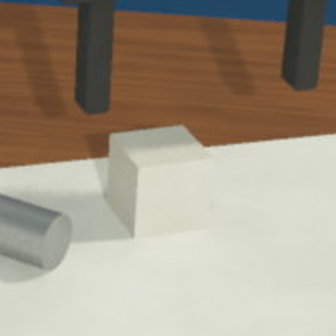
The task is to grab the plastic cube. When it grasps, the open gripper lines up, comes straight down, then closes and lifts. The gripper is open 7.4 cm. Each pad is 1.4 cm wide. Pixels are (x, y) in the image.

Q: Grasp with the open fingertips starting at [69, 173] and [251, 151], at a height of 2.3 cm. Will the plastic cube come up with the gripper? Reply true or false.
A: true
